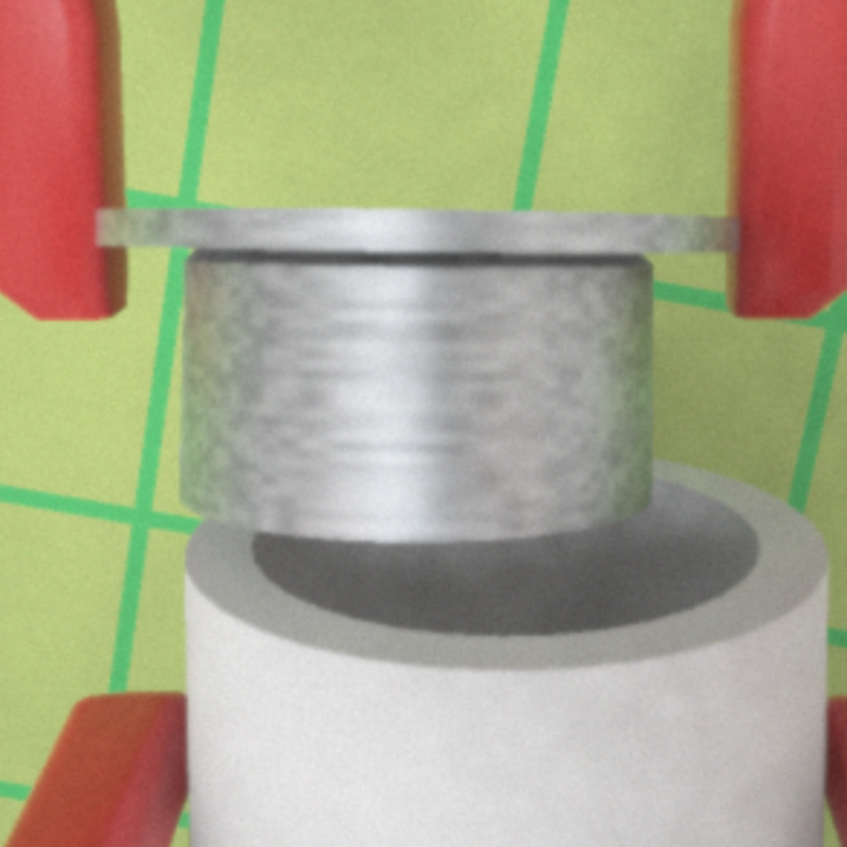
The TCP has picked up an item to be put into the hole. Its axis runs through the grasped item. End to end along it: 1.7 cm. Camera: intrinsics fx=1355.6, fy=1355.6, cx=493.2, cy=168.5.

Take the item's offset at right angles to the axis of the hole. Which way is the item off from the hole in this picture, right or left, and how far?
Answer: Left, 5.3 mm

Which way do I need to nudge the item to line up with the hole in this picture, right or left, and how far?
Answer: Right, 5.3 mm

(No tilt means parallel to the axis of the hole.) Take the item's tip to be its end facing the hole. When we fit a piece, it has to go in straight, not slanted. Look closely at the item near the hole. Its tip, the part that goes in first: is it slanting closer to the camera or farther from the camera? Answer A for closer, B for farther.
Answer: A

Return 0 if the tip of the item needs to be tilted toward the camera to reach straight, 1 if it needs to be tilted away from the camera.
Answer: 1

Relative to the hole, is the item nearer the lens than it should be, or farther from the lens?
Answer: Farther

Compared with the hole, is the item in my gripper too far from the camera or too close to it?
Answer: It's too far from the camera.

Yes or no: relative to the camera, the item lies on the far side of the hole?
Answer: Yes
